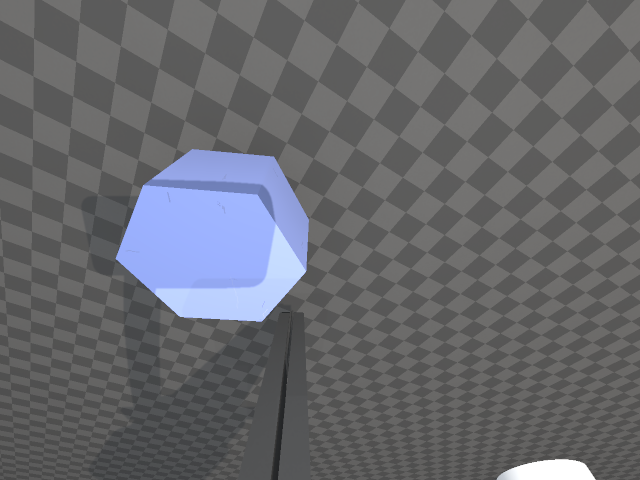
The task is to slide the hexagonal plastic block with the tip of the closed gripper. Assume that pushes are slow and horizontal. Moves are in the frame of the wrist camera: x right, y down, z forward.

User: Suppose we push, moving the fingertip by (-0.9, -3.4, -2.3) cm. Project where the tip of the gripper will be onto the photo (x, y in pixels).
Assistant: (264, 251)

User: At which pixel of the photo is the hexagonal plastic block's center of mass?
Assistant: (227, 236)

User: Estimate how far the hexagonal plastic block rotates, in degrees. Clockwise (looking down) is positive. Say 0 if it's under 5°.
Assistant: -11

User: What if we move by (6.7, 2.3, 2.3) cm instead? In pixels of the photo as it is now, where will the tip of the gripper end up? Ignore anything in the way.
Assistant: (413, 347)

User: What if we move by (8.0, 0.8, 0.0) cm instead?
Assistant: (457, 335)
